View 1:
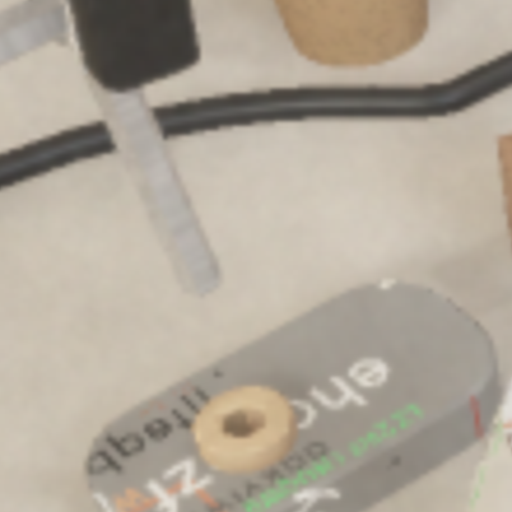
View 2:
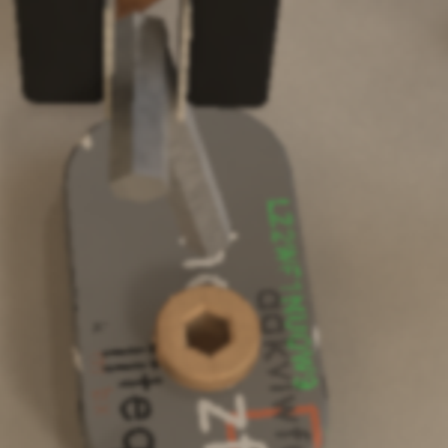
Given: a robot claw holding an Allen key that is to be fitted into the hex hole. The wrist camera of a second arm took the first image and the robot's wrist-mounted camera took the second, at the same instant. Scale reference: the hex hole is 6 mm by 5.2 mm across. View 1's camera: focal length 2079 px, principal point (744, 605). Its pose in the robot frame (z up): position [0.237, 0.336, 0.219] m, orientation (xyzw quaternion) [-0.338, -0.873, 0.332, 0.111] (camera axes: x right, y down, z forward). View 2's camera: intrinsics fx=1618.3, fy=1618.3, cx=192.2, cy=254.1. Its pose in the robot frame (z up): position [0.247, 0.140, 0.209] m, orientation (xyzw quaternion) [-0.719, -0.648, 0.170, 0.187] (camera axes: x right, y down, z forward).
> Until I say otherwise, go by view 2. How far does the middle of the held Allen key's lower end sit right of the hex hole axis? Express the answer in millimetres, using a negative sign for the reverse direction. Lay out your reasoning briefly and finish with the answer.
Lower end at (209, 237), hex hole at (207, 330)
Gap along the axis ≈ 21.7 mm
Pushed straight in, it lands at (207, 330)
Its miss has a component of 0.6 px right
Scale that way ≈ 8.57 px/mm
Offset = 0.6 / 8.57 = 0.1 mm
So: 0.1

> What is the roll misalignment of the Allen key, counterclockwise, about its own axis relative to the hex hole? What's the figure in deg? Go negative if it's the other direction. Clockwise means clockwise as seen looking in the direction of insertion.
-6

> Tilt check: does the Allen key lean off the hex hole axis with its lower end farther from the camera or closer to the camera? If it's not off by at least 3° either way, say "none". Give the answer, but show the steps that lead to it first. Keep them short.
Lower end at (209, 237)
30 mm back along its center line: (154, 93)
If it were straight, that would be at (211, 69)
The difference has a component of 21.0 px closer to the camera
At about 9.25 px/mm, that's 21.0 / 9.25 = 2.3 mm
Its upper end leans asin(2.3 / 30) = 4° that way, so its lower end points farther from the camera
So: farther

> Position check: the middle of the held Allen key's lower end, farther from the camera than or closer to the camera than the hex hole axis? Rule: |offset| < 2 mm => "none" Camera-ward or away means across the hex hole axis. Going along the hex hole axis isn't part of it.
none
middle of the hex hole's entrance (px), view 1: (243, 418)
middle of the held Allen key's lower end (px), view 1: (203, 285)
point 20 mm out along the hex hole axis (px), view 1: (207, 296)
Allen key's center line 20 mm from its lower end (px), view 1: (138, 137)
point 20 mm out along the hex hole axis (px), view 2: (208, 245)
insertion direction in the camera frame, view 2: [0.00, 0.49, 0.87]
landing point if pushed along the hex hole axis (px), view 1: (243, 419)
